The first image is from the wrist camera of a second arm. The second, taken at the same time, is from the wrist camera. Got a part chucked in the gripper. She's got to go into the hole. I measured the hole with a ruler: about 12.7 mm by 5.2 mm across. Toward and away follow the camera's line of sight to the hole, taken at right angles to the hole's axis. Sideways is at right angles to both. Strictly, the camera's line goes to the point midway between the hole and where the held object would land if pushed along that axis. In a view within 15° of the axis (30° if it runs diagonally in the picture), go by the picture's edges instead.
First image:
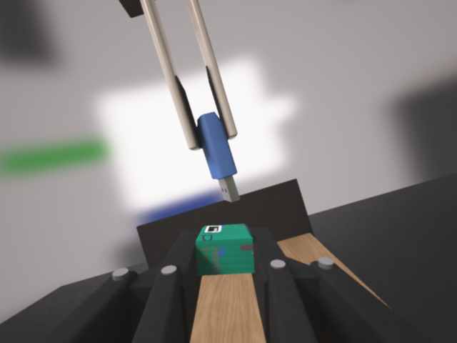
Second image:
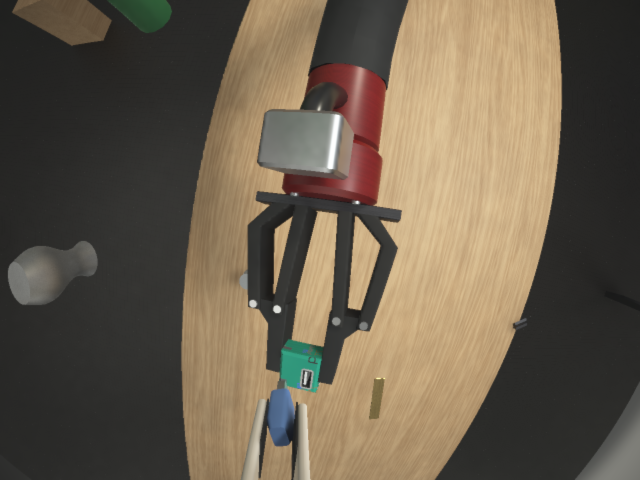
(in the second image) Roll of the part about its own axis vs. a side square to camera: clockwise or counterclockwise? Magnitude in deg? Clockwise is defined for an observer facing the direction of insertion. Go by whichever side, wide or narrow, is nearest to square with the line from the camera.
Counterclockwise, 18°
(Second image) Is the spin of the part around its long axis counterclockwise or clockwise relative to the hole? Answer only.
Counterclockwise
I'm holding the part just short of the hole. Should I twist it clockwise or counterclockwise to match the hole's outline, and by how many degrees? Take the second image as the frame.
Clockwise, 18 degrees.
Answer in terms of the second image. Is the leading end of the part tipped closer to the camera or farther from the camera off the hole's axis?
Farther
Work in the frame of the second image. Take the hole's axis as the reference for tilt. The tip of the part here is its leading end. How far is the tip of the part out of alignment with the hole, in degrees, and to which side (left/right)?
12 degrees, left
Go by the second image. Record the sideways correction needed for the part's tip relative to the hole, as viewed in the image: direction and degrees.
Right, 12°
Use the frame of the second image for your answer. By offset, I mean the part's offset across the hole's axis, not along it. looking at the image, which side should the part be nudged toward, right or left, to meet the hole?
right
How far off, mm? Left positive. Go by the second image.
9.2 mm
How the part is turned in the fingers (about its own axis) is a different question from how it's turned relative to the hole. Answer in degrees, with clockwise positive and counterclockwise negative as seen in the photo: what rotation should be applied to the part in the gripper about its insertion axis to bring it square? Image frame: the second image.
+18°
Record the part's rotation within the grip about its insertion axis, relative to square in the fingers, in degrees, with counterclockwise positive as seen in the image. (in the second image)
+18°
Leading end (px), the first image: x=231, y=199
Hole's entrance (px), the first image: x=213, y=228
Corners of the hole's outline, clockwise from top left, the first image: x=209, y=226, x=219, y=226, x=218, y=231, x=206, y=232
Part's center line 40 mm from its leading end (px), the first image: x=206, y=120
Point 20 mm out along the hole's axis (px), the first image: x=211, y=187
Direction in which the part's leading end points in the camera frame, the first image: [0.30, 0.95, 0.11]
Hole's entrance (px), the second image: x=306, y=379
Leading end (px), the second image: x=283, y=389
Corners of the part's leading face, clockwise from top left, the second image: x=277, y=381, x=285, y=379, x=290, y=397, x=282, y=398
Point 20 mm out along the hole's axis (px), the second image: x=297, y=399
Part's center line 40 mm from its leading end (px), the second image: x=279, y=434
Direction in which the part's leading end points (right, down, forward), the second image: [-0.08, -0.07, 0.99]
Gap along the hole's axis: 13.7 mm
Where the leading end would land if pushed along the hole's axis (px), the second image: x=290, y=376
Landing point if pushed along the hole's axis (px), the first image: x=233, y=227
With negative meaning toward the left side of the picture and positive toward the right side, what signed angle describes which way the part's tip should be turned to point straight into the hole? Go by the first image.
-14°
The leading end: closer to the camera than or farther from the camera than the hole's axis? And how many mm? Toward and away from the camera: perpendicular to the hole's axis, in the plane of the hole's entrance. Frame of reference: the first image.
Farther, 0.3 mm
